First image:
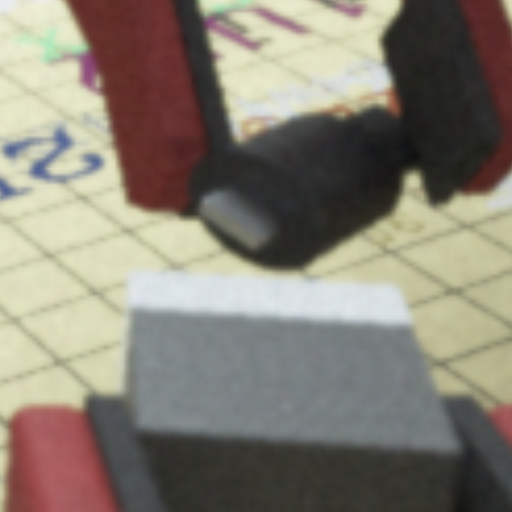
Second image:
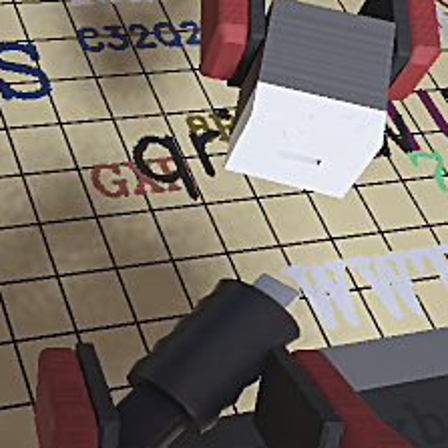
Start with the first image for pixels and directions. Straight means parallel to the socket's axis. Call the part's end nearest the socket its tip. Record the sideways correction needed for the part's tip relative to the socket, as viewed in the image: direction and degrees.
Right, 27°
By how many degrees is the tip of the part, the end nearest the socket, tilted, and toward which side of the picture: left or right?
27° to the left
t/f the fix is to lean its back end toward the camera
true
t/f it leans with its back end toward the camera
false
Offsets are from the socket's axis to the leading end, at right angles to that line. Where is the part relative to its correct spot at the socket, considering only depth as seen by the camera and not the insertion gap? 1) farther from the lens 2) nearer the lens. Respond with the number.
2
